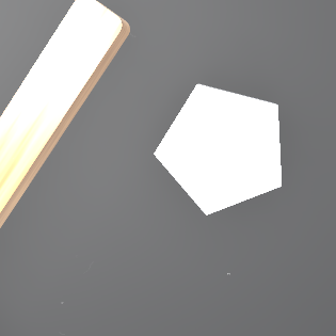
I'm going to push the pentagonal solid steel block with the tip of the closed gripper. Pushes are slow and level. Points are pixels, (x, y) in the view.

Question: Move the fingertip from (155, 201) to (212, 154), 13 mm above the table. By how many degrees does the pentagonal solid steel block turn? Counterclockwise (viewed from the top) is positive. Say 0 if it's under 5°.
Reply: 0
